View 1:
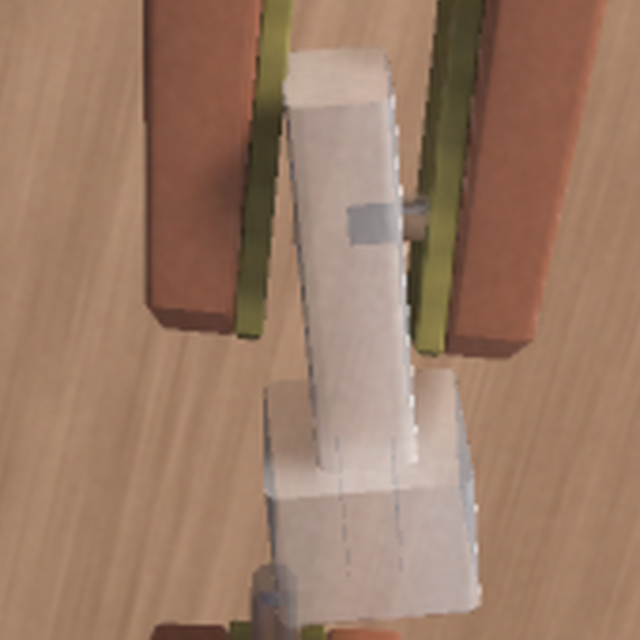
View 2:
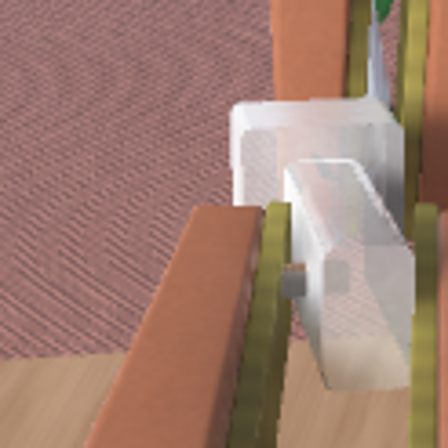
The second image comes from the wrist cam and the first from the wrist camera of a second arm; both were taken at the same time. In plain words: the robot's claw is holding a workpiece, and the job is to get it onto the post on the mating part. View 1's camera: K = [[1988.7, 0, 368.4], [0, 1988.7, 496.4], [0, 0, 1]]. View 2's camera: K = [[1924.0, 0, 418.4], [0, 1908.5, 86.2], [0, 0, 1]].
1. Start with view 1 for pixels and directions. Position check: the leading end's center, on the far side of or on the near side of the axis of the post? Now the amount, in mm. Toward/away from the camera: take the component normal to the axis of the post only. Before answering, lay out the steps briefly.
View 1: leading end at (374, 556), post at (274, 578)
View 2: leading end at (309, 191), post at (386, 195)
Let g be the gap along the axis, d the offset away from view 1's camera, and s the offset to the right in view 1
s ≈ 5.9 mm
In view 1 it looks 1.3 mm out along the axis: 0.91 g + 0.42 d - 0.01 s = 1.3
In view 2 it looks -1.1 mm out along the axis: 0.4 g + 0.9 d - 0.16 s = -1.1
Solving: g = 2.0 mm, d = -1.1 mm
=> 1.1 mm to the near side
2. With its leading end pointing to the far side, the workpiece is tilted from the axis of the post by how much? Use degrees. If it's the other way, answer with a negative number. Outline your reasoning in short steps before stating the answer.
If it were straight, the workpiece would be seen about 66° from end-on
It's seen about 58° from end-on
Its rear end leans 66 - 58 = 8° to the near side, so its leading end points to the far side
=> 8
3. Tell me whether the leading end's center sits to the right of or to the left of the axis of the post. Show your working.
Leading end at (374, 556), post at (274, 578)
Gap along the axis ≈ 2.1 mm
Pushed straight on, it lands at (373, 588)
Its miss has a component of 98.7 px right
Scale that way ≈ 16.79 px/mm
Offset = 98.7 / 16.79 = 5.9 mm
=> Right
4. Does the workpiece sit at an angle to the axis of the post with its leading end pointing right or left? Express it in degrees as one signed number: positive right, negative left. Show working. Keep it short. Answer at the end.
Leading end at (374, 556)
20 mm back along its center line: (349, 242)
If it were straight, that would be at (385, 225)
The difference has a component of 35.8 px left
At about 18.35 px/mm, that's 35.8 / 18.35 = 2.0 mm
Its rear end leans asin(2.0 / 20) = 6° that way, so its leading end points right
=> 6
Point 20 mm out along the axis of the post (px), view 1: (278, 253)
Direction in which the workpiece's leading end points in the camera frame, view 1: [0.07, 0.86, 0.50]
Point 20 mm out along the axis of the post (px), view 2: (403, 314)
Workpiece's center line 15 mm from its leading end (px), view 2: (336, 249)
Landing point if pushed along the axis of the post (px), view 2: (308, 180)
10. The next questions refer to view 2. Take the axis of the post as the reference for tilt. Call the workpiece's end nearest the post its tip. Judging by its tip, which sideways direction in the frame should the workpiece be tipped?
Right
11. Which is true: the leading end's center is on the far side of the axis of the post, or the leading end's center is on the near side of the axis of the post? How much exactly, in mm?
1.9 mm to the near side
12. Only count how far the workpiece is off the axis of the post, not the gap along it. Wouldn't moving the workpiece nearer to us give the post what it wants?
No
